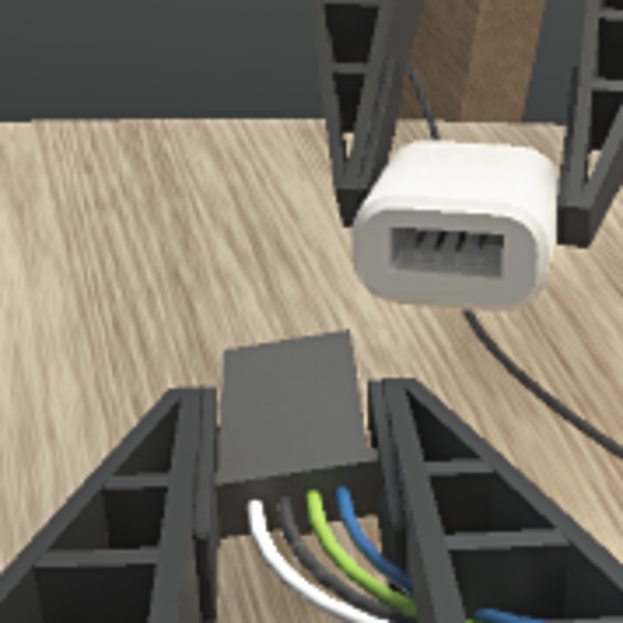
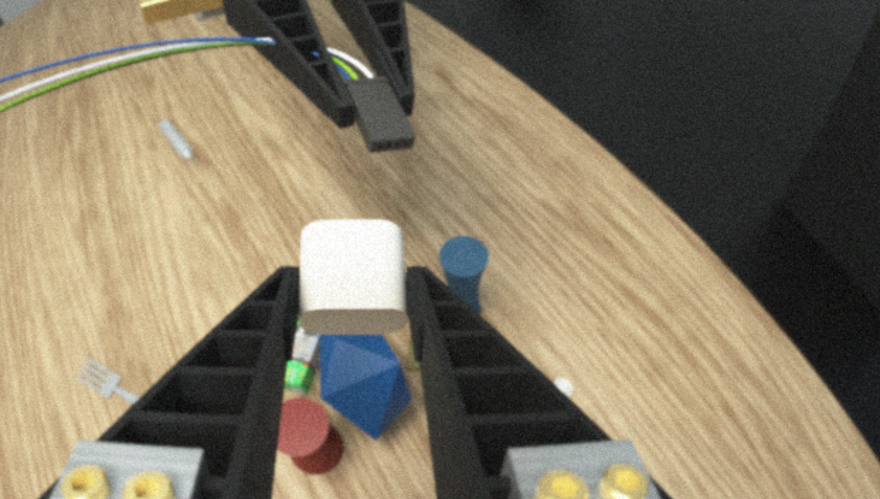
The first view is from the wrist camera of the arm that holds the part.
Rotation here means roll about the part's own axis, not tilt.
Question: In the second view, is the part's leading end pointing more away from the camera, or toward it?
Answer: Toward

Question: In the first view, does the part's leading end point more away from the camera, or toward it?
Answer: Away

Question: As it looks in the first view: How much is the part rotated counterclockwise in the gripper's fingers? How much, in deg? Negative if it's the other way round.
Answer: 7

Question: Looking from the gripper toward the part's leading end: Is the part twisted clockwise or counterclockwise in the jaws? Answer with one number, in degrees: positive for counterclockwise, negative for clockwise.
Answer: 7
